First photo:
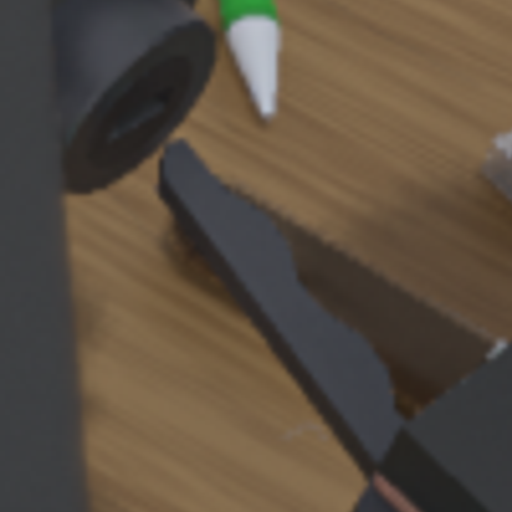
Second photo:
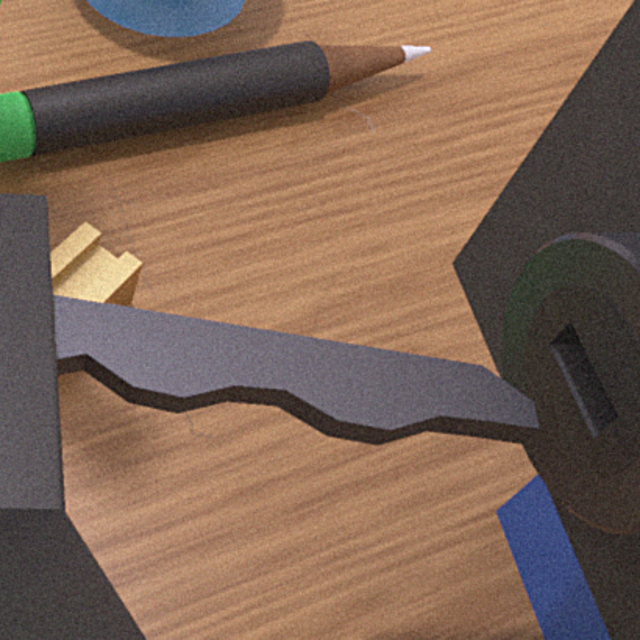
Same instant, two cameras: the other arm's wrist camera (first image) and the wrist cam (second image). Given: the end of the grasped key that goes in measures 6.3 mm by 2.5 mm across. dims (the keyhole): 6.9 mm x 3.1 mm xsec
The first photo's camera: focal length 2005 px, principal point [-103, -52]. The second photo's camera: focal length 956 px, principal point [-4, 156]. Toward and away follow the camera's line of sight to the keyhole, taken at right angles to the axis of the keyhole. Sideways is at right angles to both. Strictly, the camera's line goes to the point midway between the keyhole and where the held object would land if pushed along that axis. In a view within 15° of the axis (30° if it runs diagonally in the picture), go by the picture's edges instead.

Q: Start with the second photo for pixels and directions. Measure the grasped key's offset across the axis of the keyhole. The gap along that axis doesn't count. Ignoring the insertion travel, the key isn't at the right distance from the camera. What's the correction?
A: Bring it closer to the camera.
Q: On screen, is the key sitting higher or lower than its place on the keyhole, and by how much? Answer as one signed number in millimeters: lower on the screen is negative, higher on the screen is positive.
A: -2.8 mm
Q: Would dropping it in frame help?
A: No
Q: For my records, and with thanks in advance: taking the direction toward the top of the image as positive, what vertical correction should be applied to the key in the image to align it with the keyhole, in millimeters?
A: +2.8 mm
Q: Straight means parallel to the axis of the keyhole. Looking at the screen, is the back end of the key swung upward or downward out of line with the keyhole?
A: upward
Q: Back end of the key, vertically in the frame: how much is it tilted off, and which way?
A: 10°, up
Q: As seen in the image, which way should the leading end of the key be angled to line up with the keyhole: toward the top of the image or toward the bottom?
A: top
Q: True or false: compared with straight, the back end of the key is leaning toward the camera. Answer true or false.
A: false
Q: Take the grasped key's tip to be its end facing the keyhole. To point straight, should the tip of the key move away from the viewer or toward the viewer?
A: away
